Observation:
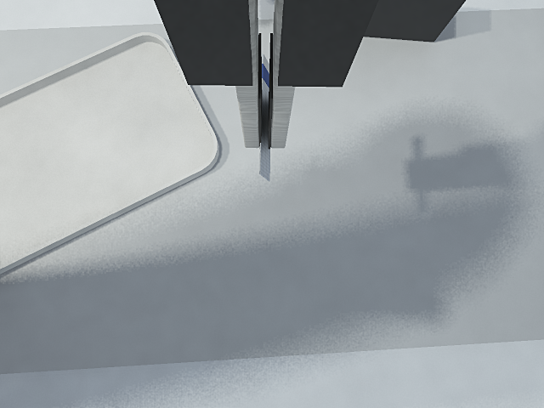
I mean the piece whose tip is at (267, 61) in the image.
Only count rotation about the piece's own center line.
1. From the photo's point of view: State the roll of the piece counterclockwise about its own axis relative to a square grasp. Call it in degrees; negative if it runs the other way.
18
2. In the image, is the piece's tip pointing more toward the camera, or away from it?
away
